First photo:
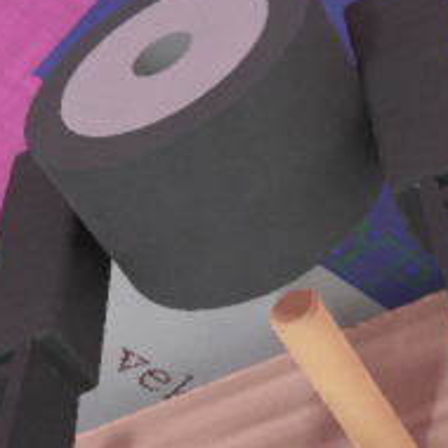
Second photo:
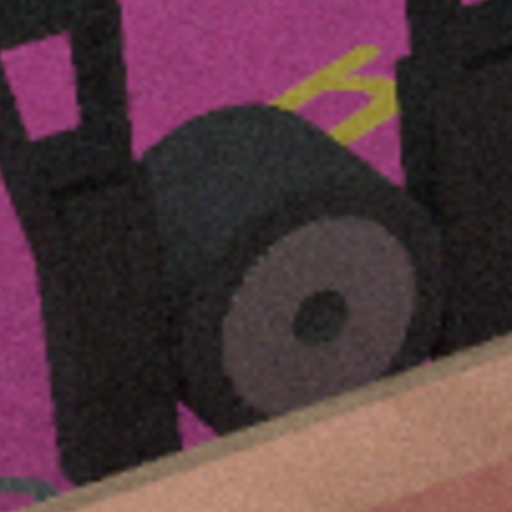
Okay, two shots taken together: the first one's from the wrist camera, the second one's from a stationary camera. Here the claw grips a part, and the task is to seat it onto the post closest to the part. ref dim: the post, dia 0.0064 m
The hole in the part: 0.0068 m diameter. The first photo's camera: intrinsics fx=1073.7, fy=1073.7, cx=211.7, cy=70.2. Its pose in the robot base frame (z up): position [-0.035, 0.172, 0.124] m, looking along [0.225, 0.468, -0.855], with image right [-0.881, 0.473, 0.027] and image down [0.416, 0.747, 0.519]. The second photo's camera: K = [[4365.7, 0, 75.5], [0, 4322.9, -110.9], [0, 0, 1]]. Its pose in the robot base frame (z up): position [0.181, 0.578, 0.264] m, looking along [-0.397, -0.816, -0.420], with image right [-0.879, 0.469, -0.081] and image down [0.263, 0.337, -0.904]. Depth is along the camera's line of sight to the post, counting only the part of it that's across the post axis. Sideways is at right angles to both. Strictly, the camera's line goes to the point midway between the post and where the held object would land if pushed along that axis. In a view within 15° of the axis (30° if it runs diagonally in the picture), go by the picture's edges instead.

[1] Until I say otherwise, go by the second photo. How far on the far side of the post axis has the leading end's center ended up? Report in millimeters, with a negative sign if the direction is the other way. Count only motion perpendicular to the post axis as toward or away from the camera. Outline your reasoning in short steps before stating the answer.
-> The second photo: leading end at [320, 319], post at [376, 414]
The first photo: leading end at [255, 196], post at [291, 306]
Let g be the gap along the axis, d the offset away from the second photo's camera, and s the offset downward in the second photo
s ≈ -3.9 mm
In the second photo it looks 10.6 mm out along the axis: 0.68 g - 0.74 d = 10.6
In the first photo it looks 11.6 mm out along the axis: 0.76 g + 0.35 d + 0.55 s = 11.6
Solving: g = 17.3 mm, d = 1.6 mm
So: 1.6
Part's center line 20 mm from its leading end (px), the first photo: [163, 55]
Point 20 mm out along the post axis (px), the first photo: [210, 187]
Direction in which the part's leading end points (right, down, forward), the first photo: [0.47, 0.75, 0.47]
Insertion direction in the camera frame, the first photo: [0.47, 0.75, 0.47]
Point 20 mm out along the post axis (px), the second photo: [274, 330]
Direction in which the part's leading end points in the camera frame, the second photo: [0.47, 0.34, -0.82]
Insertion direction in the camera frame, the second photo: [0.47, 0.34, -0.82]
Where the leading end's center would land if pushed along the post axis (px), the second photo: [410, 391]
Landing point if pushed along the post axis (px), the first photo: [324, 301]
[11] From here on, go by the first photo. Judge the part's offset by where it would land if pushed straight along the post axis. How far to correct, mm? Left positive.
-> 3.5 mm
